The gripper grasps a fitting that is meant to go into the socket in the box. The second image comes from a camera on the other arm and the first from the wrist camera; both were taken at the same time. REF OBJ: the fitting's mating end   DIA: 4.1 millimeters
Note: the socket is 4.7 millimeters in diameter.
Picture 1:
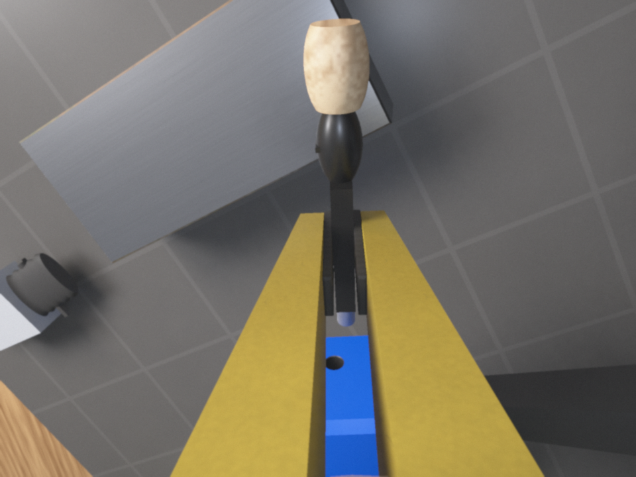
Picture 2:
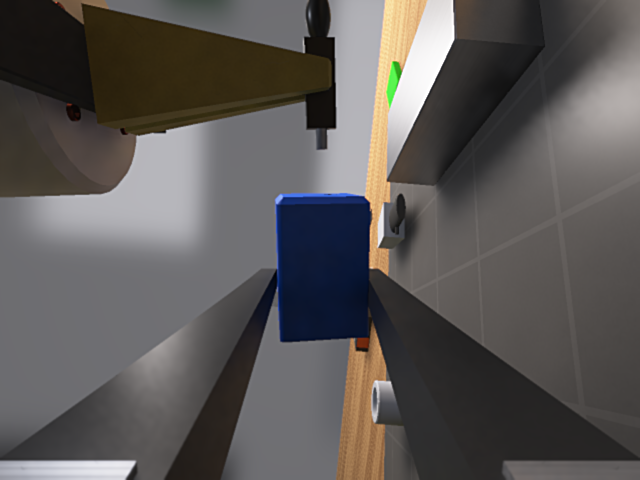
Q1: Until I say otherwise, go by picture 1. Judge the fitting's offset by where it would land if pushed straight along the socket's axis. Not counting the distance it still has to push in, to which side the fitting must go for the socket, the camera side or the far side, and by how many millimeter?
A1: To the far side, 3 mm.
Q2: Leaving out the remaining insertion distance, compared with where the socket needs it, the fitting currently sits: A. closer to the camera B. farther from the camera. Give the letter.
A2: A
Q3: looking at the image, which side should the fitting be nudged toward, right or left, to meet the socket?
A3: left
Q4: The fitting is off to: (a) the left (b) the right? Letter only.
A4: b
